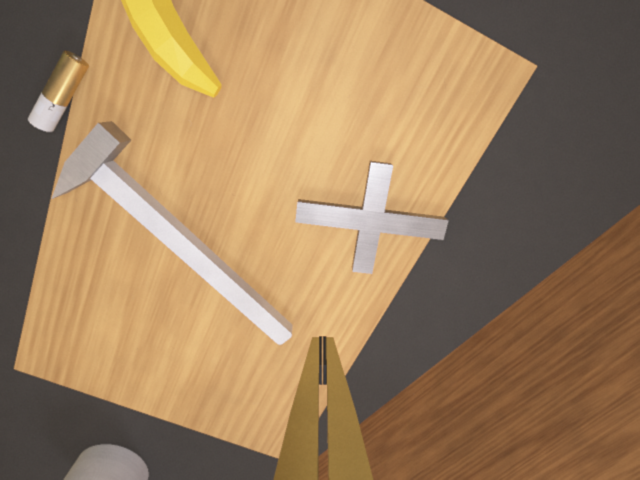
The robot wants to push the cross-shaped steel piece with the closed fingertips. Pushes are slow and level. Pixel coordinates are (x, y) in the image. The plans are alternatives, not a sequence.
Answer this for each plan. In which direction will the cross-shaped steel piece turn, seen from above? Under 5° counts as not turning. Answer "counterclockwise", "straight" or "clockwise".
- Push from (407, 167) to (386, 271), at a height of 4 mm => clockwise
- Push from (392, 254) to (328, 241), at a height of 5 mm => clockwise
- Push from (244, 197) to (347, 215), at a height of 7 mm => straight
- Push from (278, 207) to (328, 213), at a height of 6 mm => straight
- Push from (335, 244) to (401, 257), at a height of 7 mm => counterclockwise
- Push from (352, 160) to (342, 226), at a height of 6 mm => counterclockwise
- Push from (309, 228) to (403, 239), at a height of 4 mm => counterclockwise
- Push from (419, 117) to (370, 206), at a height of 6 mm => counterclockwise
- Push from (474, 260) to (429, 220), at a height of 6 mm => counterclockwise
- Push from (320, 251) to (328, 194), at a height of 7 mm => clockwise
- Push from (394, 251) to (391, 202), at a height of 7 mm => counterclockwise
